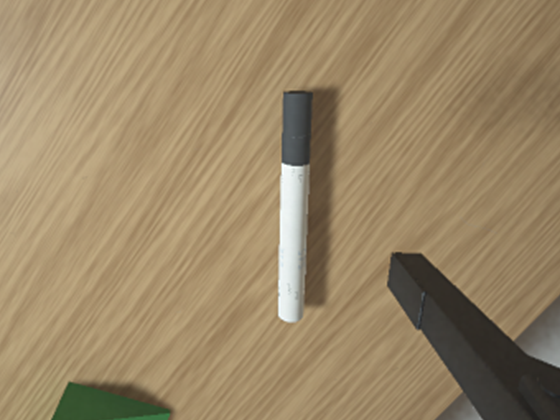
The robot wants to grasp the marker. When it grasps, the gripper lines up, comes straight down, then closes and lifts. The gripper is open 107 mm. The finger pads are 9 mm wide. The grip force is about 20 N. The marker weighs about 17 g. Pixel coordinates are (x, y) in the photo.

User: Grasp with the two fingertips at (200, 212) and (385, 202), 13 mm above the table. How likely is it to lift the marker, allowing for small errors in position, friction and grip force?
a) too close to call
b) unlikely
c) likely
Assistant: a
